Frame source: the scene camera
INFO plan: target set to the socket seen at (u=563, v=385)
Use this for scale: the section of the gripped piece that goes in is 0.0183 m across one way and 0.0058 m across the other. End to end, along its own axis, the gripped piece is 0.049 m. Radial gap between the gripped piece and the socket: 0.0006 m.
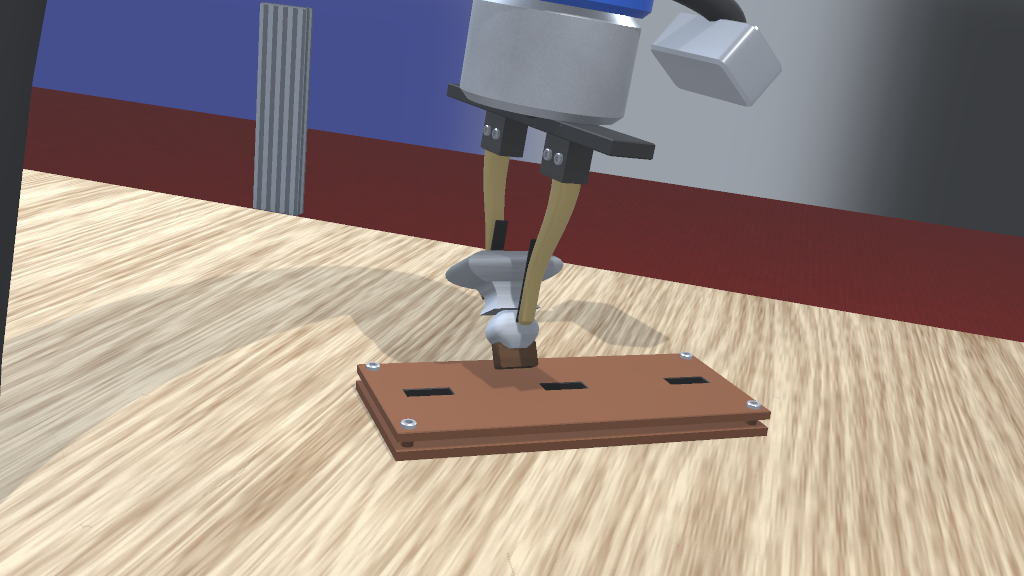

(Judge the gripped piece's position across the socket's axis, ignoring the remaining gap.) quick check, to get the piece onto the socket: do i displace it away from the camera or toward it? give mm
away from the camera, 10.4 mm
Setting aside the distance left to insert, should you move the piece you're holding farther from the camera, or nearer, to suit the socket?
Farther
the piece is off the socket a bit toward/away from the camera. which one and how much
toward, 10.4 mm
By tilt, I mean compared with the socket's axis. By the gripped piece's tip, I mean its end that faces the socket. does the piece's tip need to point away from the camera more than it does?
yes
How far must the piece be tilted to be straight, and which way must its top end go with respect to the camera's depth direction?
28 degrees, top end toward the camera
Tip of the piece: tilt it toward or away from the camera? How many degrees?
Away, 28°
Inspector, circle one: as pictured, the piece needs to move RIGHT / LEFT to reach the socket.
Right
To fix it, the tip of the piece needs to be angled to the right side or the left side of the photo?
It needs to be angled to the left side.
